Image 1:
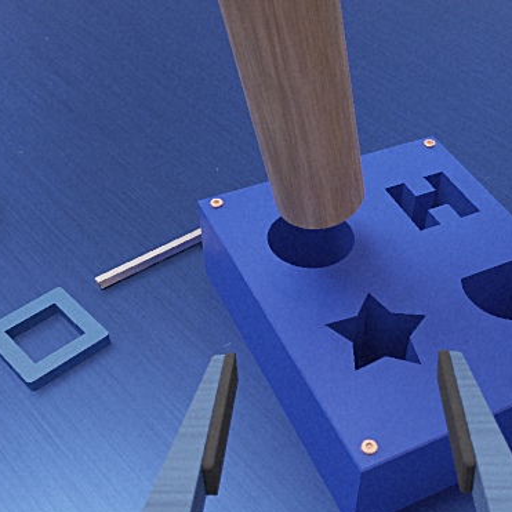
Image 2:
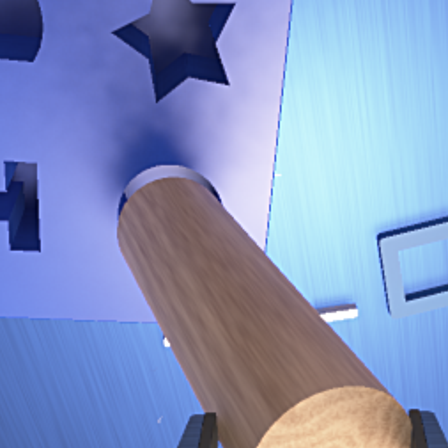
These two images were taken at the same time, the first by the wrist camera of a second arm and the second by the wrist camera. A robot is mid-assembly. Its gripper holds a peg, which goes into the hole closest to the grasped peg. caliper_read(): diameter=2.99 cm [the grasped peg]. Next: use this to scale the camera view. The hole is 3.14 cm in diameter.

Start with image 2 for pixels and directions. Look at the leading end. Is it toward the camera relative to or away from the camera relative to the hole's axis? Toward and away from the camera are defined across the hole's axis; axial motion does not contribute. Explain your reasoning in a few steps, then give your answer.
Image 2: leading end at (172, 231), hole at (171, 217)
Image 1: leading end at (319, 194), hole at (311, 237)
Let g be the gap along the axis, d the offset away from image 2's camera, and s the offset to the right in image 2
s ≈ -0.1 mm
In image 2 it looks 3.7 mm out along the axis: 0.35 g + 0.94 d = 3.7
In image 1 it looks 14.1 mm out along the axis: 0.74 g + 0.56 d - 0.37 s = 14.1
Solving: g = 22.3 mm, d = -4.4 mm
Final answer: toward
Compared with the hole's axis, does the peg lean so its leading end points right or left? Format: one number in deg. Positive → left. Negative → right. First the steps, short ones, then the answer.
Leading end at (172, 231)
50 mm back along its center line: (225, 308)
If it were straight, that would be at (177, 315)
The difference has a component of 49.0 px right
At about 4.51 px/mm, that's 49.0 / 4.51 = 10.9 mm
Its back end leans asin(10.9 / 50) = 13° that way, so its leading end points left
Final answer: 13
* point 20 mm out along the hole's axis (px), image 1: (312, 192)
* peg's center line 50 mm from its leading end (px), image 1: (293, 66)
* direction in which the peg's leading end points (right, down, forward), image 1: [0.13, 0.54, 0.83]
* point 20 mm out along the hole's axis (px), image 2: (173, 243)
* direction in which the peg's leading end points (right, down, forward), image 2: [-0.36, -0.50, 0.78]
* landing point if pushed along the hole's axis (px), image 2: (170, 203)
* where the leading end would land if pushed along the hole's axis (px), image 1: (317, 244)
